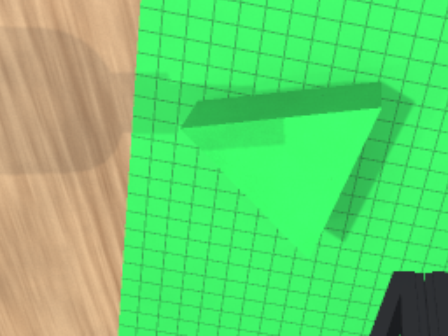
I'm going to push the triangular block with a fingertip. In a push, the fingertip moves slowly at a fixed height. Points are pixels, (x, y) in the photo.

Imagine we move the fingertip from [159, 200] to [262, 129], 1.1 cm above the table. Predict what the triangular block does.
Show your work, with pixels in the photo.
In the photo, it goes mostly right.
The center of mass is at [294, 152].
The push's line passes above the center of mass.
Pushing right, above the center of mass, turns it clockwise.
Answer: It slides, and turns clockwise by about 35° (seen from above).
